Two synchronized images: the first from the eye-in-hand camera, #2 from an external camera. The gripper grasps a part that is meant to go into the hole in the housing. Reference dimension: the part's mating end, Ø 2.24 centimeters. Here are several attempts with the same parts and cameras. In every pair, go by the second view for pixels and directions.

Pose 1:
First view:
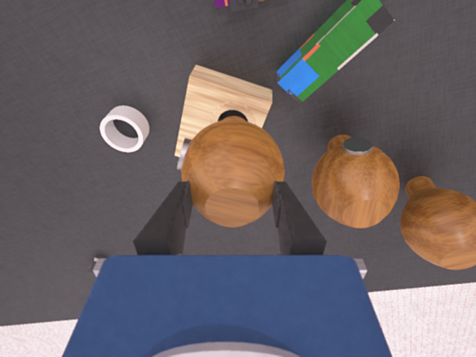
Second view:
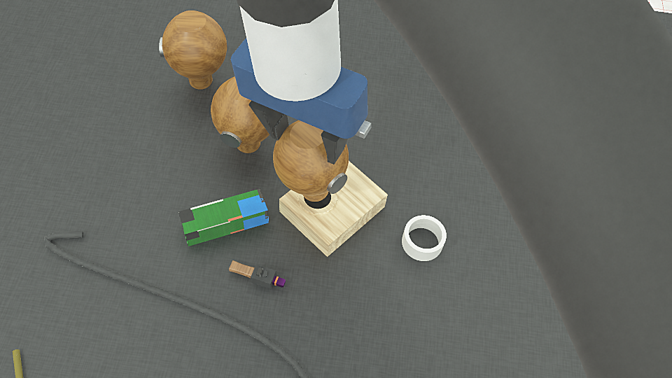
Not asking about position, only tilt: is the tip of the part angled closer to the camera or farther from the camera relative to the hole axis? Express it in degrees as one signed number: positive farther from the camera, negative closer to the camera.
0

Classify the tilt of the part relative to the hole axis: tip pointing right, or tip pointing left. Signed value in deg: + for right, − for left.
6

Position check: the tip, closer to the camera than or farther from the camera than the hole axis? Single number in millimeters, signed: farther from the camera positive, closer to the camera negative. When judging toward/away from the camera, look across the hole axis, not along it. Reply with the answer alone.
-0.4

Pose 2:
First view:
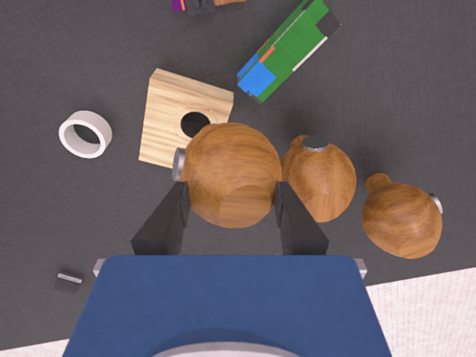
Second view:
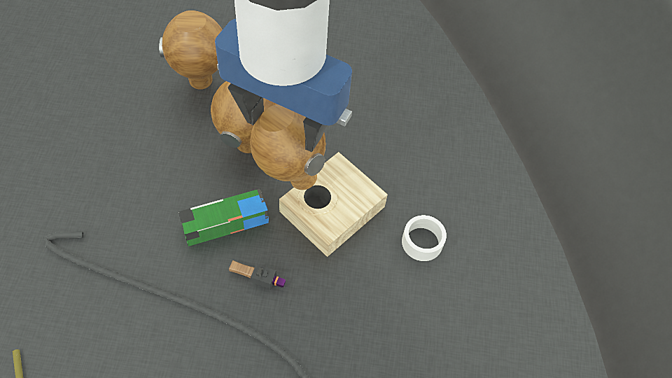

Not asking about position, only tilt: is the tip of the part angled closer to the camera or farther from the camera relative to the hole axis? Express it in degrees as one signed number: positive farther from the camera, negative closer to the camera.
-4

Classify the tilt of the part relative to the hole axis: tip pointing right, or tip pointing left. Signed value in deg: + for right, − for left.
16

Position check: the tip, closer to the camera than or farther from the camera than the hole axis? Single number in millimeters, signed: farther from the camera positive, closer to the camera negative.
7.4

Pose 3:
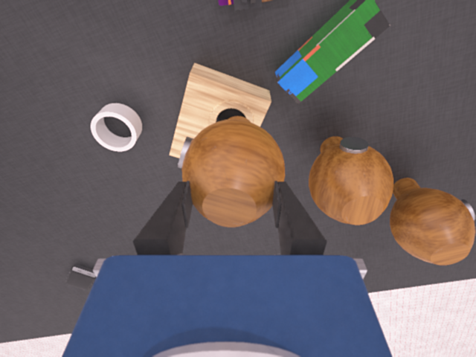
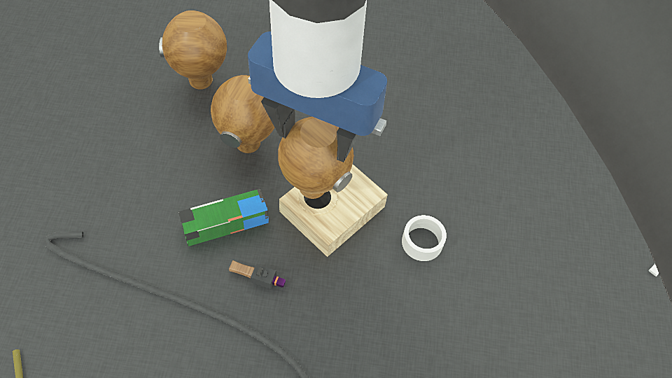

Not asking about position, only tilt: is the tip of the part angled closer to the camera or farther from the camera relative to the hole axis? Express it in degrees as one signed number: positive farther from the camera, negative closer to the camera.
1

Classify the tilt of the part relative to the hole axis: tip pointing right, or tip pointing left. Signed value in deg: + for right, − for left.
-2

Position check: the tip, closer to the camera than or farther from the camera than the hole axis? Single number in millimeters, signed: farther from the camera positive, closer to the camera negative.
2.0

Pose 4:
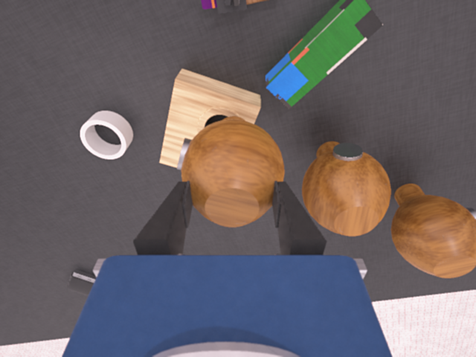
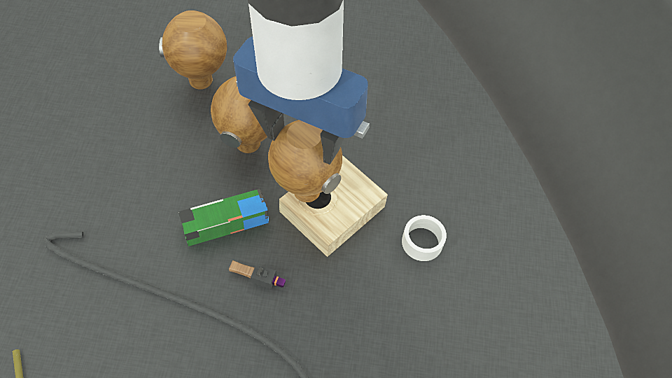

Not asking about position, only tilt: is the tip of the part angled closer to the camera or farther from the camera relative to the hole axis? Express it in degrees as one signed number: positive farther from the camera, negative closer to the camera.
-1

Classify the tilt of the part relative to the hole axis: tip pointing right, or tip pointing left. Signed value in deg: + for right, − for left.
3

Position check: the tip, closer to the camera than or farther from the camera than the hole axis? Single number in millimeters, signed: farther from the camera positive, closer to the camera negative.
3.6

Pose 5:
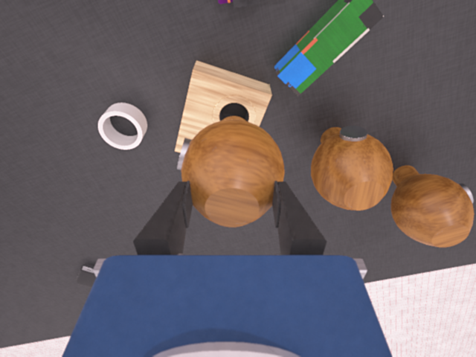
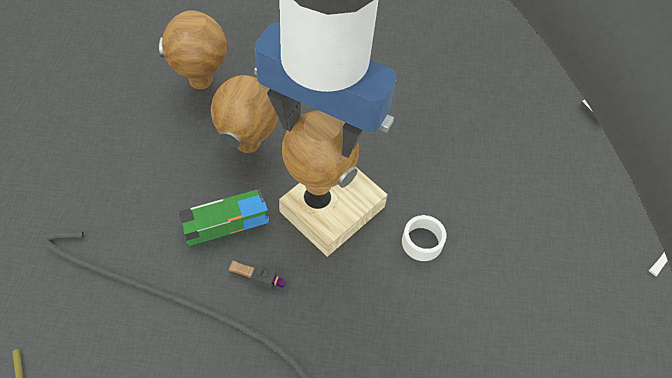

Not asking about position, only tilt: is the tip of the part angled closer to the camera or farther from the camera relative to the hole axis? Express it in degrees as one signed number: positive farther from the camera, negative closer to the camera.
0

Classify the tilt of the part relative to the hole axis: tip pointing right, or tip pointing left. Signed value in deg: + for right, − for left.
0

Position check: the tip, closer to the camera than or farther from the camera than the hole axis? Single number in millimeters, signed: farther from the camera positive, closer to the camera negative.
0.0

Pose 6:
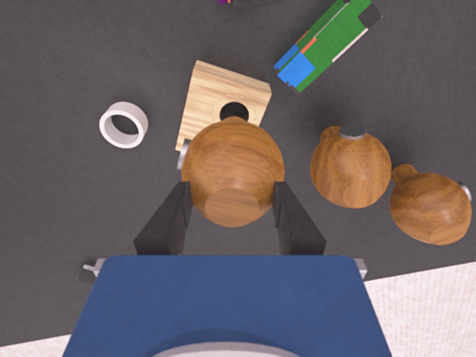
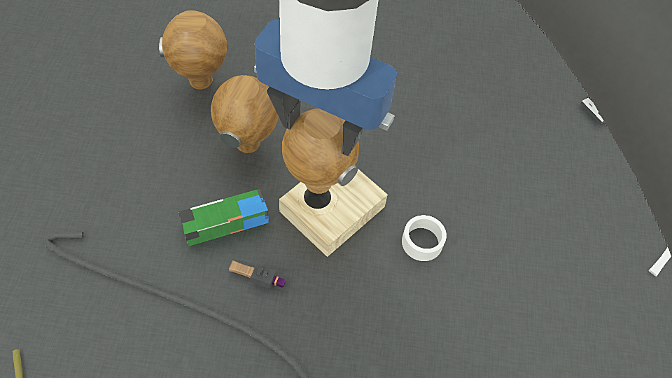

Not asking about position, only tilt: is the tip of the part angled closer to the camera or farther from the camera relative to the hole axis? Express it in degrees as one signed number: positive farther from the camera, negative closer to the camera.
0

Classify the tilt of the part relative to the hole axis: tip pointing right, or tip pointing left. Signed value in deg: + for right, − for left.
0

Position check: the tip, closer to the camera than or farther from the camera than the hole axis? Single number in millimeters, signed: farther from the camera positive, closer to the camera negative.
0.0
